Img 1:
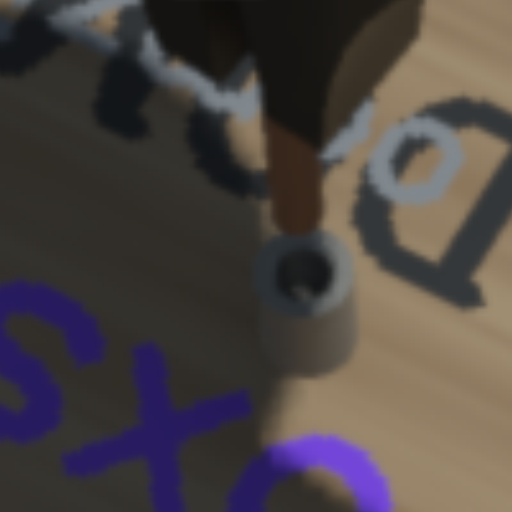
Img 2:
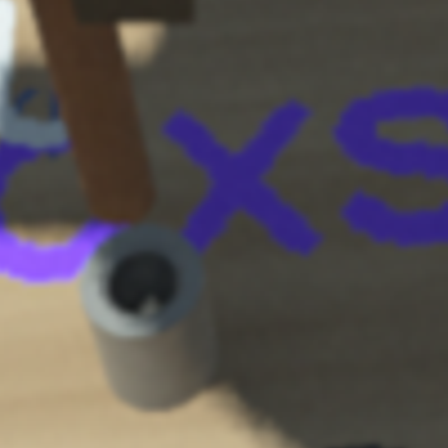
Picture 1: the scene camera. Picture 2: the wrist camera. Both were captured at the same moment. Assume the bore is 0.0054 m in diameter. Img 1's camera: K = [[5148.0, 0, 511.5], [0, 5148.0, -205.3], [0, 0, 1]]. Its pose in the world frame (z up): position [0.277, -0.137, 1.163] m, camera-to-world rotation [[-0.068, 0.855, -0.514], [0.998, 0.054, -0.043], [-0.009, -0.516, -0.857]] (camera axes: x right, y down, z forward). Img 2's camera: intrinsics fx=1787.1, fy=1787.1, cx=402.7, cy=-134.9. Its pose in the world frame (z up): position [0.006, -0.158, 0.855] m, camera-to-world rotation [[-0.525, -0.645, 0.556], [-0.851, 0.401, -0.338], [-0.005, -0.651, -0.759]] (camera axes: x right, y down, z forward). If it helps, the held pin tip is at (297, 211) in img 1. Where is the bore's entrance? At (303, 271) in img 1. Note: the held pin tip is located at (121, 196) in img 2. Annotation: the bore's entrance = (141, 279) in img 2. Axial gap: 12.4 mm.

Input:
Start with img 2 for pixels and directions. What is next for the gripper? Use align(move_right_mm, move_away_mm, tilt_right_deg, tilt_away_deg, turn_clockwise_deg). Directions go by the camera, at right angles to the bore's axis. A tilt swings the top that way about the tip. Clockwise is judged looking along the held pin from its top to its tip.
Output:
align(0.0, 0.0, 0, 0, 0)
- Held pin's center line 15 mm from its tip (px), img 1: (291, 135)
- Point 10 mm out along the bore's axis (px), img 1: (298, 223)
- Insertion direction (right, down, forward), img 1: [0.01, 0.52, 0.86]
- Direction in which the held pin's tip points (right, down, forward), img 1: [0.00, 0.52, 0.86]
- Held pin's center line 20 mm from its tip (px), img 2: (79, 32)
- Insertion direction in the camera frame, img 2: [0.00, 0.65, 0.76]
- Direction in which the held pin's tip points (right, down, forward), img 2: [0.01, 0.65, 0.76]
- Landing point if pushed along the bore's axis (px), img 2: (141, 279)
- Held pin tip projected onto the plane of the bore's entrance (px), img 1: (303, 271)

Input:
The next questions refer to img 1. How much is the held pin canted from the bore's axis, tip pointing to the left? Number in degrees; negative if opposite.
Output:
+0.4
